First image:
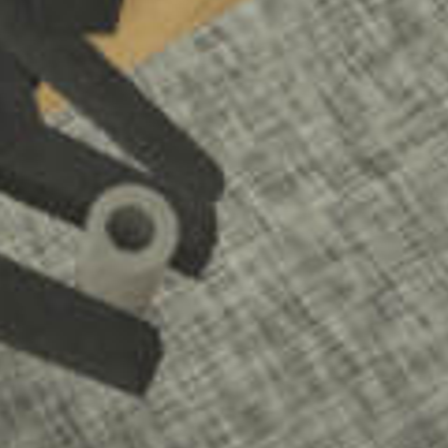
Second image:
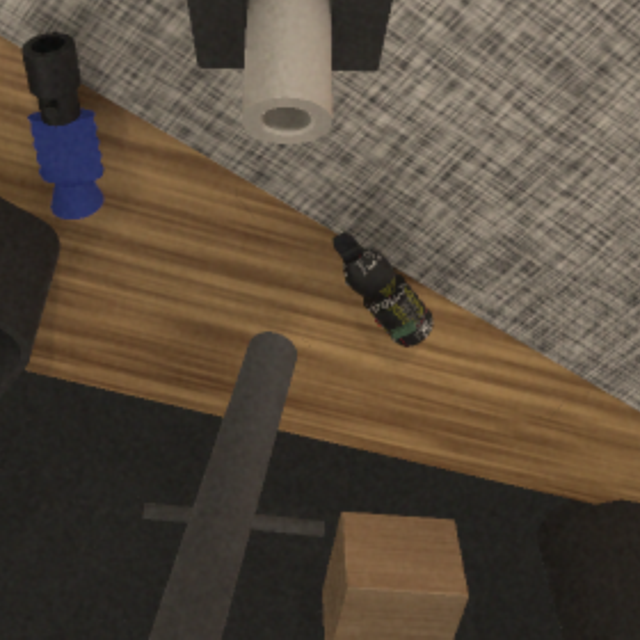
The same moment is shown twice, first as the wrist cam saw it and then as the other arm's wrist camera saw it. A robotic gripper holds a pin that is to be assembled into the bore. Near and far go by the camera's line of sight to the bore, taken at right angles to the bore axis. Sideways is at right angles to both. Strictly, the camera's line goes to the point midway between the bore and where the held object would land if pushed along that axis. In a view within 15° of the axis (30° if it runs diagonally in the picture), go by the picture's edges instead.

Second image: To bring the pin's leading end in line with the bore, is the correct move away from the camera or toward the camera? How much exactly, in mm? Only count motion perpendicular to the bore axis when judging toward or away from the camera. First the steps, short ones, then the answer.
The second image: tip at (272, 351), bore at (286, 121)
The first image: tip at (201, 183), bore at (132, 228)
Let g be the gap along the axis, d the offset away from the second image's camera, and s the offset to the right in the second image
s ≈ -1.0 mm
In the second image it looks 26.0 mm out along the axis: 0.86 g + 0.51 d = 26.0
In the first image it looks 5.6 mm across the axis (right is positive): 0.99 d + 0.14 s = 5.6
Solving: g = 26.8 mm, d = 5.8 mm
=> toward, 5.8 mm

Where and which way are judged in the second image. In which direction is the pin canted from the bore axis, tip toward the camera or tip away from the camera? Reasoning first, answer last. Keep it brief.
If it were straight, the pin would be seen about 73° from end-on
It's seen about 46° from end-on
Its back end leans 73 - 46 = 27° toward the camera, so its tip points away from the camera
=> away

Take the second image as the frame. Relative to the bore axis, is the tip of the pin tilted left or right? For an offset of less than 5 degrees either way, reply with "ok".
right
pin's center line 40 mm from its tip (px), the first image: (38, 34)
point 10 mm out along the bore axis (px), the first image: (141, 202)
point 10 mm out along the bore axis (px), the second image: (285, 194)
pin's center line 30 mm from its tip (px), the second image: (195, 603)
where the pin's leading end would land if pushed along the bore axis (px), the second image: (278, 144)
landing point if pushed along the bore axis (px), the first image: (170, 256)
